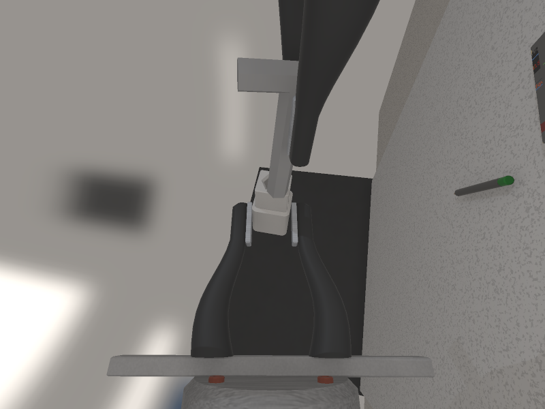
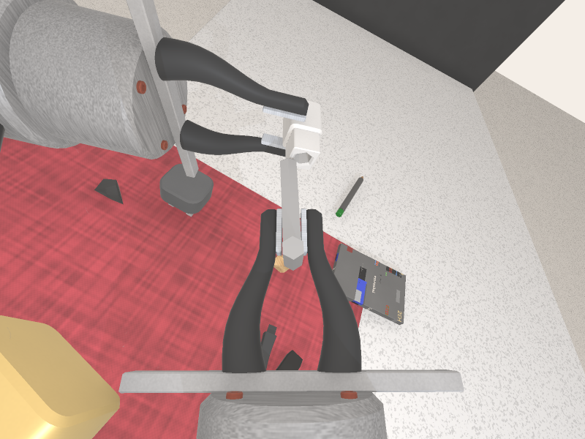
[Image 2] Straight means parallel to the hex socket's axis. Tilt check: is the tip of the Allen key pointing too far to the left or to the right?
left
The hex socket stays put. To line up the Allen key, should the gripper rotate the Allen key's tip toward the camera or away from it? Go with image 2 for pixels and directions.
Rotate the tip 4° away from the camera.
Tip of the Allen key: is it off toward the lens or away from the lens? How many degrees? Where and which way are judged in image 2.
Toward the lens, 4°
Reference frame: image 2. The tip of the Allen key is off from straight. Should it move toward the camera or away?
away
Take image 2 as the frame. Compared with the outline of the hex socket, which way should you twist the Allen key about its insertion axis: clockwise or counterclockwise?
Twist it clockwise.
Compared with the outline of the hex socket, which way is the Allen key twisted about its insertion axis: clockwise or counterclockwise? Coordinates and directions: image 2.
It's twisted counterclockwise.
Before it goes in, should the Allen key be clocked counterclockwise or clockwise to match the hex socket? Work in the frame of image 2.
clockwise
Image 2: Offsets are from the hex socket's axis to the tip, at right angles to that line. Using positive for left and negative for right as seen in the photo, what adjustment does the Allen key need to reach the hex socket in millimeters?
-6.7 mm
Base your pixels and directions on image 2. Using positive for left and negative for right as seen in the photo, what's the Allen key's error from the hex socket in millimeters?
+6.7 mm
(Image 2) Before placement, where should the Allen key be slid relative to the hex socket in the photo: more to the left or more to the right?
It should be slid more to the right.
